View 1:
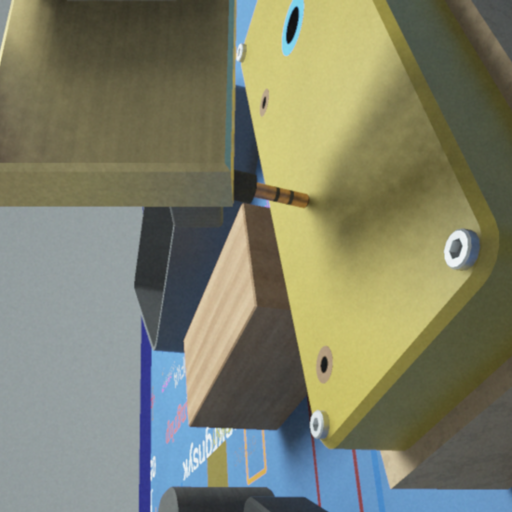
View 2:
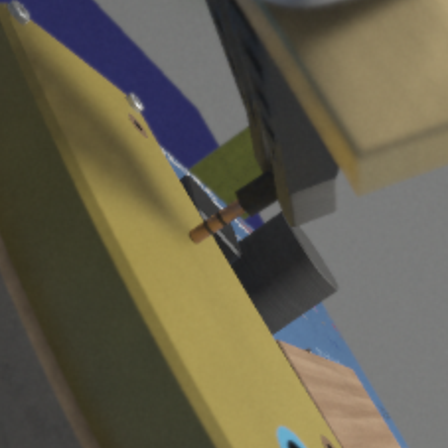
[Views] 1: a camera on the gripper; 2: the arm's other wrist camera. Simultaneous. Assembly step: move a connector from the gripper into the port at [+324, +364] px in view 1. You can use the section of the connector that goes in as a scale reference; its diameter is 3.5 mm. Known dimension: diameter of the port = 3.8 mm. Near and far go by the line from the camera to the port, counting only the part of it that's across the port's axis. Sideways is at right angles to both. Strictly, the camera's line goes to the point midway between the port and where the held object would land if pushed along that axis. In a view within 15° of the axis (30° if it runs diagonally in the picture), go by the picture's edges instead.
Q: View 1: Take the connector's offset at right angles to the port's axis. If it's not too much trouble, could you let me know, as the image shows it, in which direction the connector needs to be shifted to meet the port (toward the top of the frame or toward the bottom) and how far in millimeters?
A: Toward the bottom of the frame, 36.0 mm
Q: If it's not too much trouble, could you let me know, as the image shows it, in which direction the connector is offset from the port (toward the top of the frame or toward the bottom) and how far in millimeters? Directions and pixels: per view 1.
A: Toward the top of the frame, 36.0 mm
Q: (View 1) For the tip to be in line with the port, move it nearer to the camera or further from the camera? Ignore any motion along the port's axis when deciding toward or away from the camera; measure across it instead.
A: nearer
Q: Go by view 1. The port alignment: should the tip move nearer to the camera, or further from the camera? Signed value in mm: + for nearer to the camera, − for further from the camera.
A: 21.6
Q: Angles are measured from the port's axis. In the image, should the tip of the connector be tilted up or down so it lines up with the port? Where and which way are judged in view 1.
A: up
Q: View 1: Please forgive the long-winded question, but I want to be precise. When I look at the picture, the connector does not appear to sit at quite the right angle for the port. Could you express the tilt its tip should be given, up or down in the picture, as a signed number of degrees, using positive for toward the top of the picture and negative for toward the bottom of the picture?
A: +3°
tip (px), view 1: [307, 201]
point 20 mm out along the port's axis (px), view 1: [235, 357]
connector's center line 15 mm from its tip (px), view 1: [248, 188]
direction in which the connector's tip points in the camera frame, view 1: [0.94, 0.13, 0.31]
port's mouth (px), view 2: [137, 125]
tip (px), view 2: [192, 238]
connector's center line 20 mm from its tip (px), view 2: [266, 189]
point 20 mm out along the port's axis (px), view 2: [199, 79]
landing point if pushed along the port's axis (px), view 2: [191, 239]
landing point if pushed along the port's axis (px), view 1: [308, 201]
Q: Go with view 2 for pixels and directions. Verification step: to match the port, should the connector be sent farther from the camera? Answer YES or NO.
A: YES
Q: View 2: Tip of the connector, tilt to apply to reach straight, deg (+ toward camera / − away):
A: 2°
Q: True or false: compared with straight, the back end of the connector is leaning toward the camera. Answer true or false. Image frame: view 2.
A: true
